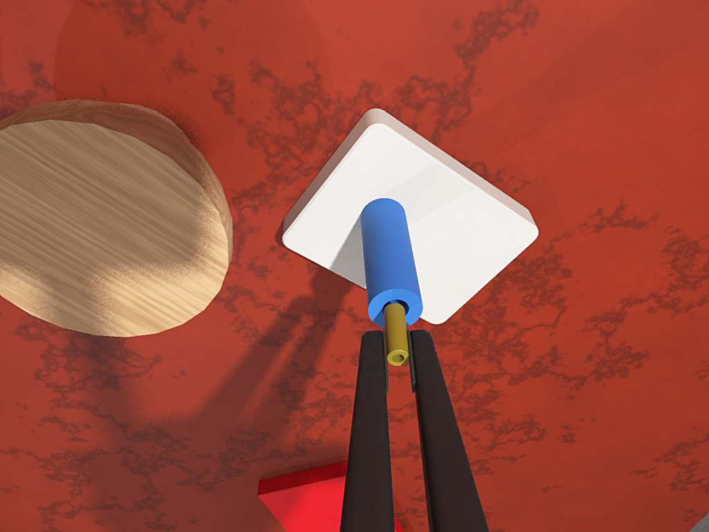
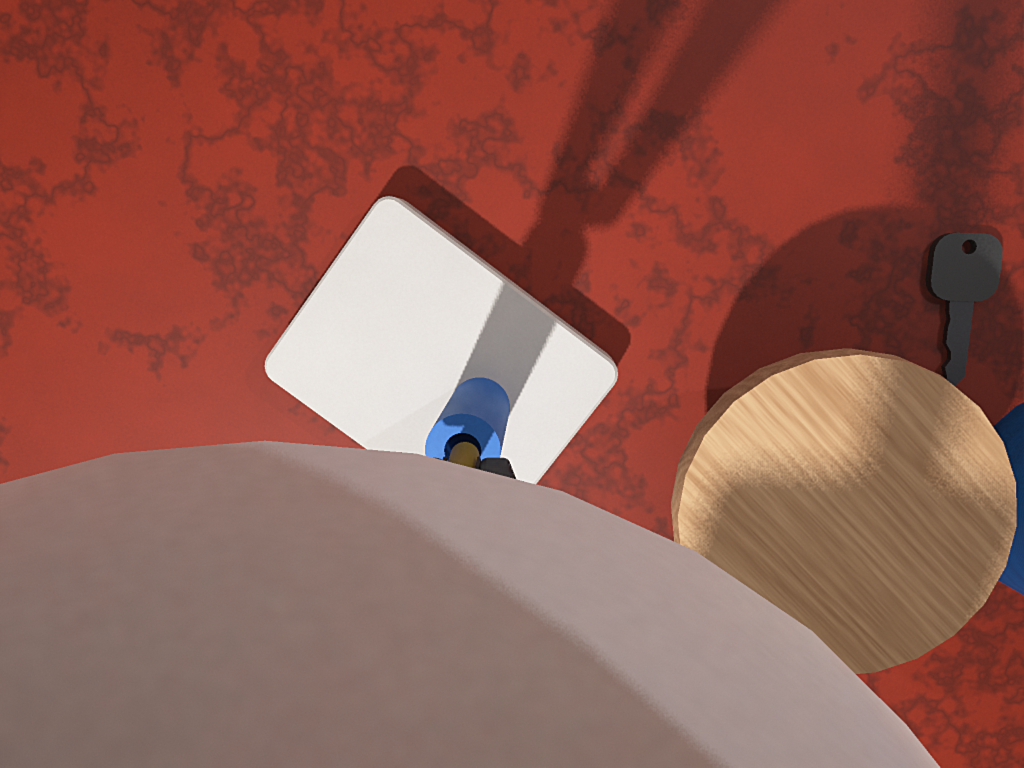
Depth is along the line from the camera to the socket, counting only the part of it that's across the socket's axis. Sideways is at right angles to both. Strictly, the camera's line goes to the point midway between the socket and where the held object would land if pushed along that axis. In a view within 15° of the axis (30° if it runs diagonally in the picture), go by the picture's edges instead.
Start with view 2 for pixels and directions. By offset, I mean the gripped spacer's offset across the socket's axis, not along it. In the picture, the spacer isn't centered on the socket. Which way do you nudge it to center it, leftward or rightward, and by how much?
Leftward, 1 mm
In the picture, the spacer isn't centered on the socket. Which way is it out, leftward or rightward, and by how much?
Rightward, 1 mm
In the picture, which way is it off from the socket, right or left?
right
